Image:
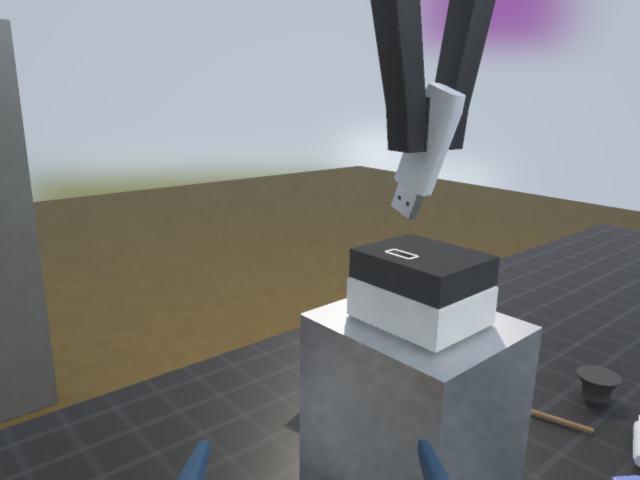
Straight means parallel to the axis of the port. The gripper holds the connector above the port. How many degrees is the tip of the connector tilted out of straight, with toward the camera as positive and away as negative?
-11.2°

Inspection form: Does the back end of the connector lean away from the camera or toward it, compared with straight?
The back end leans 11.2° toward the camera.

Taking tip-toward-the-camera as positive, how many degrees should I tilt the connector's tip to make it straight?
11.2 degrees

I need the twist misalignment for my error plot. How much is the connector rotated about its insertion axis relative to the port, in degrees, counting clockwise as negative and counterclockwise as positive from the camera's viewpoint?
-6.9°

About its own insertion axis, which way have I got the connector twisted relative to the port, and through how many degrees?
Clockwise, through 6.9 degrees.

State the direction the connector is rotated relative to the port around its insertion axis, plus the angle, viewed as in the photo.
clockwise, 6.9°

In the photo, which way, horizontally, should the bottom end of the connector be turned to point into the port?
Right

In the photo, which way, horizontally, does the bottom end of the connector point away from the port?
Left

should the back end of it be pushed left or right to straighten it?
left
